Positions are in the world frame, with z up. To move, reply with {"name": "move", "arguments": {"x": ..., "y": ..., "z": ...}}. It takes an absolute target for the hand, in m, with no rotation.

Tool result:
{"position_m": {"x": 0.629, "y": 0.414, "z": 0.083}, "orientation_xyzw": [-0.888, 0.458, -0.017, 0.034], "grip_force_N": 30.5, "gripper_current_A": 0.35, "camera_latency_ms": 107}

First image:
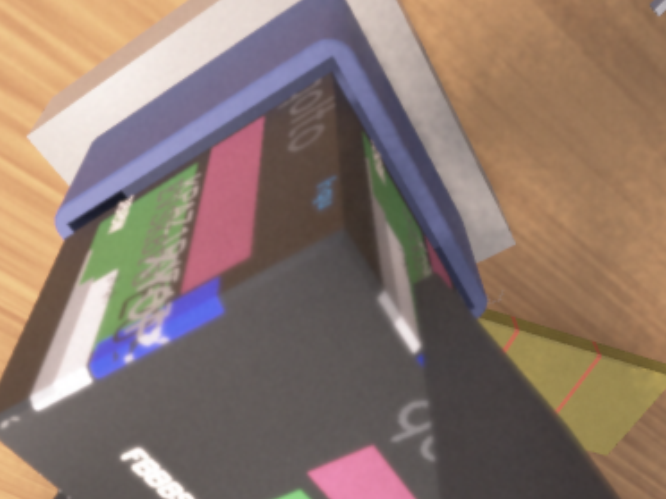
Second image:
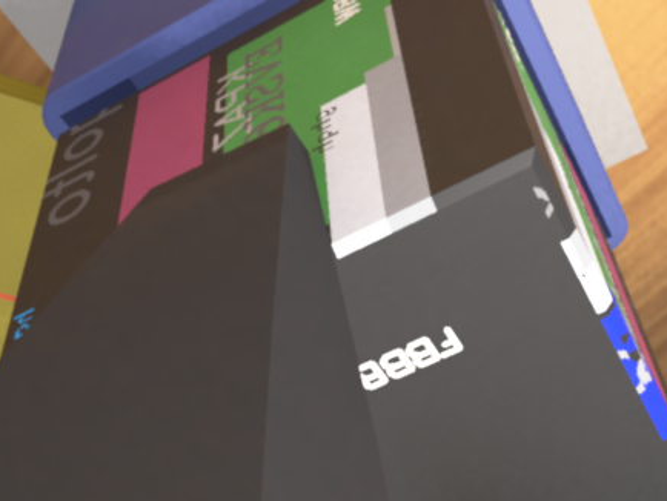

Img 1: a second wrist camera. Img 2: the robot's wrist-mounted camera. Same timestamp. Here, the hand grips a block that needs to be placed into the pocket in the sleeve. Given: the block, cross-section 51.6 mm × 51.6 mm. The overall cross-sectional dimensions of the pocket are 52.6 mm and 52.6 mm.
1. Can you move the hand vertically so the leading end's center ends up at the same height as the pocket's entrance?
{"name": "move", "arguments": {"x": 0.629, "y": 0.414, "z": 0.080}}
